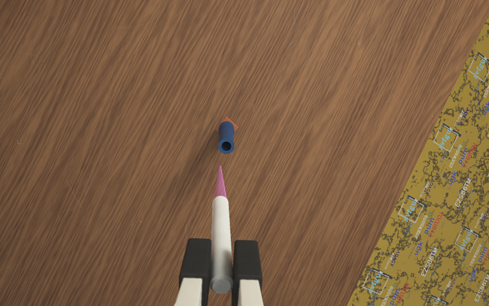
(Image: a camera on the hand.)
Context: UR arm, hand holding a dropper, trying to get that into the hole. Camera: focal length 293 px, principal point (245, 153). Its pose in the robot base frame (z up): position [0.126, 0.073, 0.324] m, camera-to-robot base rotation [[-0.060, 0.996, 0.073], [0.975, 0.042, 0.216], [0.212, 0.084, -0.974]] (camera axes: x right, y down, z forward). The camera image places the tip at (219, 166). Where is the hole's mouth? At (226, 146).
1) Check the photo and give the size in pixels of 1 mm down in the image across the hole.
1.2
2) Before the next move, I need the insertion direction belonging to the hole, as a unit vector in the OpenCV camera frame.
[-0.06, -0.25, 0.97]
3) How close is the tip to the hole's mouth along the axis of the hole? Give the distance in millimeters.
Can't tell exactly from nearly end-on: roughly 23 to 49 mm. A side view would help.
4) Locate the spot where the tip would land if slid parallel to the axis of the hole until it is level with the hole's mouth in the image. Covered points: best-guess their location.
(221, 150)
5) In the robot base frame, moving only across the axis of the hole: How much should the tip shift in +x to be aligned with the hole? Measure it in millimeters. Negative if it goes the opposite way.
-4
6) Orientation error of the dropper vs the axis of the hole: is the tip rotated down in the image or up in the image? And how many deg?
6° up
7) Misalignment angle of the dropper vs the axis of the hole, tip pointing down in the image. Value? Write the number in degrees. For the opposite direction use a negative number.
-6
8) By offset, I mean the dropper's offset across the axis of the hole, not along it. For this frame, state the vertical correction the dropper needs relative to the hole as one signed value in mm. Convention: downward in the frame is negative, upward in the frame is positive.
+4 mm
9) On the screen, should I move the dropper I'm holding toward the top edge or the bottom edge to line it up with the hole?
top
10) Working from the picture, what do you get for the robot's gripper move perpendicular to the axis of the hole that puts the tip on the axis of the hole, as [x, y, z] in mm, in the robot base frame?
[-4.1, 4.0, 1.3]
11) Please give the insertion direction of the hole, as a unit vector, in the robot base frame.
[-0.18, 0.14, -0.97]
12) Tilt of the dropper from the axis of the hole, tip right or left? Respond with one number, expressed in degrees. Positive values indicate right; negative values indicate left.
-1
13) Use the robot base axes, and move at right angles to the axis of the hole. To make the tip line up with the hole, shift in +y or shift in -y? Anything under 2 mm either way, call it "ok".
+y
